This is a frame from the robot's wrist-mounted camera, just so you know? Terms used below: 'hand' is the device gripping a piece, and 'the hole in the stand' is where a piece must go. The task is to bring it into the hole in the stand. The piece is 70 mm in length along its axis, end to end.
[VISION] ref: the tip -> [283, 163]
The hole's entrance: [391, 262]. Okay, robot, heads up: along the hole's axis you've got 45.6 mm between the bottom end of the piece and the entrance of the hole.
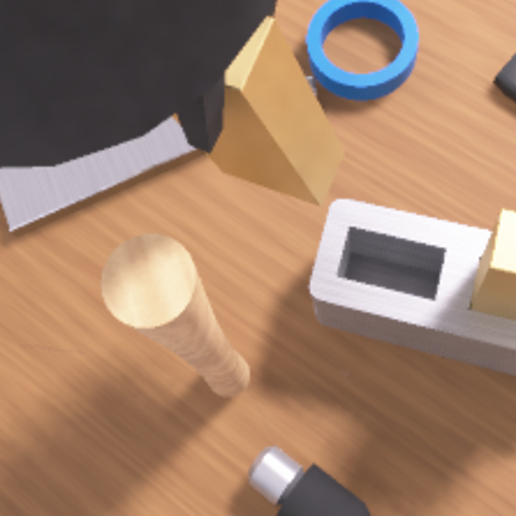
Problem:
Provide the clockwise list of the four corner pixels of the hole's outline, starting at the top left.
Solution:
[349, 225], [446, 248], [435, 301], [336, 276]

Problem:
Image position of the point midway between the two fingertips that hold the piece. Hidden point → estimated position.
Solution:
[230, 92]

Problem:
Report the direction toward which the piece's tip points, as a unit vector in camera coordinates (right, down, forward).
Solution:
[0.31, 0.34, 0.89]

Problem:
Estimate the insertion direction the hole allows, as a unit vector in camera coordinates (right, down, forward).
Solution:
[0.15, 0.38, 0.91]

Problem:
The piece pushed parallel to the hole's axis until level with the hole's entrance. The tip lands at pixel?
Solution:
[296, 220]

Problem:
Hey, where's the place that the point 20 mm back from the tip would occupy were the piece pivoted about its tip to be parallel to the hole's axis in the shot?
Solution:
[276, 131]

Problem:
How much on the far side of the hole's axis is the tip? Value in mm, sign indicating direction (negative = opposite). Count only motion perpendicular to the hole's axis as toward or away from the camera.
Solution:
14.9

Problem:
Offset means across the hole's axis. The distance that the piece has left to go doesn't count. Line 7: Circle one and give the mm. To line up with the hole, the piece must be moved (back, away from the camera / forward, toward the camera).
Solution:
Forward, toward the camera, 14.9 mm

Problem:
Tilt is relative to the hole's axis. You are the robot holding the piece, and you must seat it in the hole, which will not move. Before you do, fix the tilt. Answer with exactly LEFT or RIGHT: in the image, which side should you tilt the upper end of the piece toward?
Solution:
RIGHT

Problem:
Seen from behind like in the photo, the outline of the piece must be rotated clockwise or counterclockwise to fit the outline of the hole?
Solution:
counterclockwise

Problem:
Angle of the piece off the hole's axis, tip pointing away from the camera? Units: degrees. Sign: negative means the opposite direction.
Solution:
1.2
